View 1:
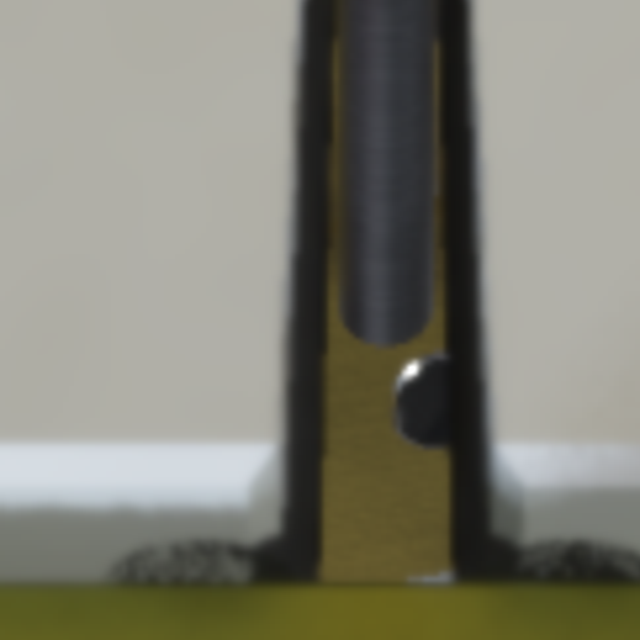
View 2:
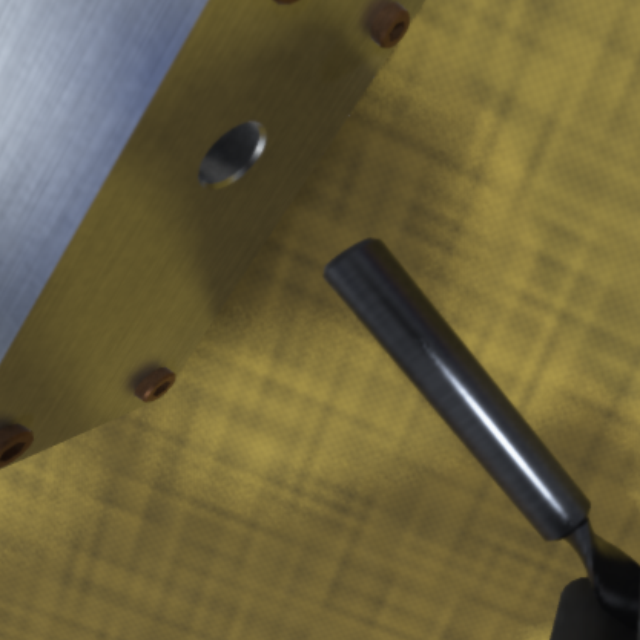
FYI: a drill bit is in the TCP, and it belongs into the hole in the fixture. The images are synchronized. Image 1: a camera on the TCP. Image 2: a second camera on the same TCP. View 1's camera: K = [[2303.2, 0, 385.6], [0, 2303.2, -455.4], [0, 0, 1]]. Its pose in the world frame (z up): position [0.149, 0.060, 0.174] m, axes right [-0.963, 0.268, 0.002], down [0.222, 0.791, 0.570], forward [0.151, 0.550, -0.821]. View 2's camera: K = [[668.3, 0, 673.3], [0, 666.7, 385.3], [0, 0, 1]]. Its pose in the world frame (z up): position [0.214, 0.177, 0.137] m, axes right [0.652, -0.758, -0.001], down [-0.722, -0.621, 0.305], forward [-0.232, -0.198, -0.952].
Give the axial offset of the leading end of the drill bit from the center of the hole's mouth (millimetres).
14.9 mm
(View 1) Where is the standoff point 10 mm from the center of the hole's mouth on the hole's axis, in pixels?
(407, 320)
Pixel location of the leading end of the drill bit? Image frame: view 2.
(348, 253)
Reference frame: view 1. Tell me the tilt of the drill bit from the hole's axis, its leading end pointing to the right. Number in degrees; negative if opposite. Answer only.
-15
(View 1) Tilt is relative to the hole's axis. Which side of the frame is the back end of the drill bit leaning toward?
Right
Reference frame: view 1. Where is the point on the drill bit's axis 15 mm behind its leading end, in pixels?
(385, 172)
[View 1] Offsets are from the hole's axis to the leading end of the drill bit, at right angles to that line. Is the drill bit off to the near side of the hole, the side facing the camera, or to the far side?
near
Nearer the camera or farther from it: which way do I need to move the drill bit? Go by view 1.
Farther from it.
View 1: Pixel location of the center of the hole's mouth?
(441, 398)
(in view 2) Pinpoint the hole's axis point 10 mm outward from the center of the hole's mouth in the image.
(318, 222)
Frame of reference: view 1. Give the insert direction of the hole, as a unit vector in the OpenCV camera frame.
[0.27, 0.79, 0.55]
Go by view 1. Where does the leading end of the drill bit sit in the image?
(385, 312)
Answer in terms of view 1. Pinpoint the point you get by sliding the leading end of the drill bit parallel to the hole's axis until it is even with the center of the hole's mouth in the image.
(438, 430)
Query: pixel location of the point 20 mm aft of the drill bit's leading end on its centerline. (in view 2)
(473, 405)
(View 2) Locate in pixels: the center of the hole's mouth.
(233, 156)
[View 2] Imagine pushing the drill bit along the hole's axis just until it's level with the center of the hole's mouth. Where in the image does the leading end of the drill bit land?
(217, 152)
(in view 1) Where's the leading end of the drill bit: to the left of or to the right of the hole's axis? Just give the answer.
Left
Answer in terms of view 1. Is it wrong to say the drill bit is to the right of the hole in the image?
Yes
